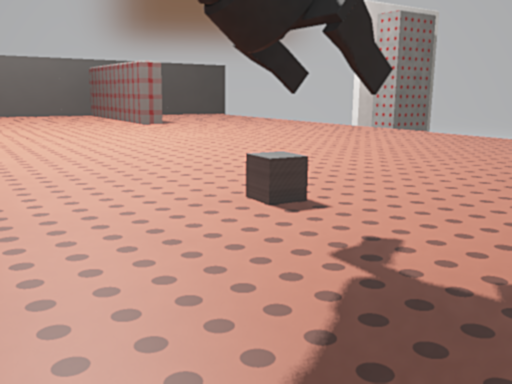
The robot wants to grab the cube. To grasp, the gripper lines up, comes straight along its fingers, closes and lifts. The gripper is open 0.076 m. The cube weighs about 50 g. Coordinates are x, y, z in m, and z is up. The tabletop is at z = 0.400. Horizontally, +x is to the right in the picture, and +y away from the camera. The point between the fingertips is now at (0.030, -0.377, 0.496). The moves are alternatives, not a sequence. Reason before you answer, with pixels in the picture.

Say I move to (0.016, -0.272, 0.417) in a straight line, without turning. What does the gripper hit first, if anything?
Path of the gripper's tip: (337, 82) to (298, 175)
Height above the table: 0.096 m to 0.017 m
After 0.085 m, a finger hits the cube at (274, 152).
Answer: The cube

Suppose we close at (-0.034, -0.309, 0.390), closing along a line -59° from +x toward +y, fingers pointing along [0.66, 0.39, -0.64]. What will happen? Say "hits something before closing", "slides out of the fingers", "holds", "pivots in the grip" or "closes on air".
Open fingertips: (220, 206) and (265, 226)
Their height above the table: -0.010 m
Way in: a finger hits the table at (190, 197).
Answer: hits something before closing

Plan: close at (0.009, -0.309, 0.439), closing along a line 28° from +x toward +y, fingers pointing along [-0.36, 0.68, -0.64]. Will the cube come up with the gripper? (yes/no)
Open fingertips: (252, 159) and (332, 154)
Their height above the table: 0.039 m
Way in: clear.
Between the pads: nothing. They close 0.003 m short of it.
Answer: no

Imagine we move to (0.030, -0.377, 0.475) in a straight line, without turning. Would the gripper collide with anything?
Path of the gripper's tip: (337, 82) to (335, 115)
Height above the table: 0.096 m to 0.075 m
Nothing is in the way.
Answer: No

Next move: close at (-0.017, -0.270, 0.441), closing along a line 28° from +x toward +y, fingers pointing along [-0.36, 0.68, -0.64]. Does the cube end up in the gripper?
Open fingertips: (222, 149) and (298, 146)
Their height above the table: 0.041 m
Way in: clear.
The fingers overlap it by 0.007 m from their tips.
Width at the pads: 0.037 m
Once gripped, the pads press on it head-on.
Weight: about 50 g
Center of mass: (276, 176)
The pads can hold that.
Answer: Yes.

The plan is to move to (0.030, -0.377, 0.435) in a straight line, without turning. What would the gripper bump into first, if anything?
Path of the gripper's tip: (337, 82) to (333, 174)
Height above the table: 0.096 m to 0.035 m
Nothing is in the way.
Answer: Nothing
